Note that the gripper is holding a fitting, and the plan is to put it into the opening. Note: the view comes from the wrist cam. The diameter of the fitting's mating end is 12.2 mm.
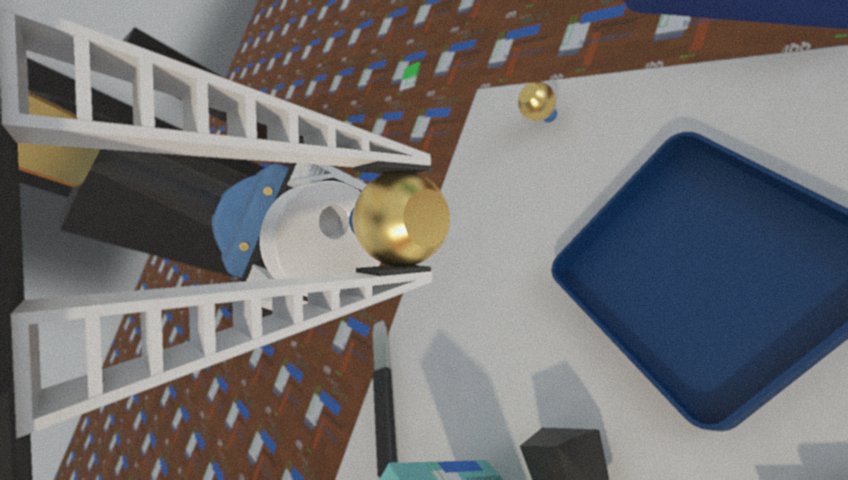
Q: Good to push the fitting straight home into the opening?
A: Yes. It's lined up and straight, so guide it straight in.

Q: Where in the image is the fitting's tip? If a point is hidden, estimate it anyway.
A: (364, 220)

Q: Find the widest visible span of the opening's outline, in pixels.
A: 33 px

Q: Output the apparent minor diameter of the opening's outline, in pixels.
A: 30 px

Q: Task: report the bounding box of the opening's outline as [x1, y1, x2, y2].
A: [319, 205, 350, 238]

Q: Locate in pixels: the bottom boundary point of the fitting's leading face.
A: (364, 237)

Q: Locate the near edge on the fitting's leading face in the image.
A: (348, 221)

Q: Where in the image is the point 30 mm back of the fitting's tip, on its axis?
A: (416, 218)

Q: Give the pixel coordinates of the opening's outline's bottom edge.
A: (336, 238)

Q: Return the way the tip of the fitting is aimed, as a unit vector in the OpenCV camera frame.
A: [-0.61, -0.01, 0.80]

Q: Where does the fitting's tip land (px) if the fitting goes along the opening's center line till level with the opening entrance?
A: (335, 221)

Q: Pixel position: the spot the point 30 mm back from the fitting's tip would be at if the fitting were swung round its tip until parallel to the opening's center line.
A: (416, 218)
